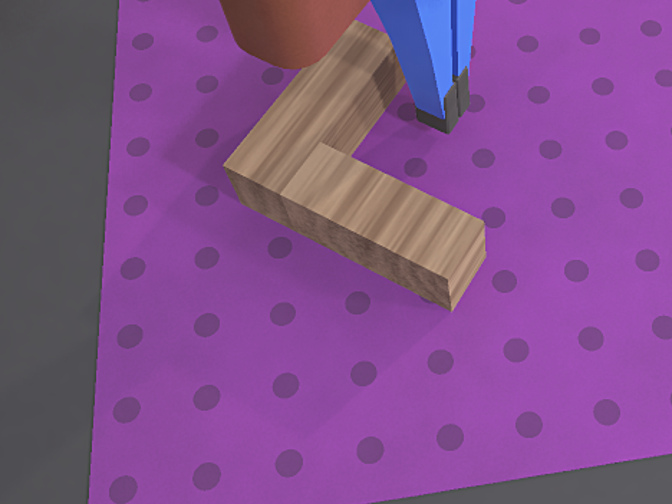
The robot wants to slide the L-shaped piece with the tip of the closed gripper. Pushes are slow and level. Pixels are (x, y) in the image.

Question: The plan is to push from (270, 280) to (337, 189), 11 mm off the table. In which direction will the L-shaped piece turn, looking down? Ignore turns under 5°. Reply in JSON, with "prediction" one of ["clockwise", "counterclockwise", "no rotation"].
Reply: {"prediction": "no rotation"}
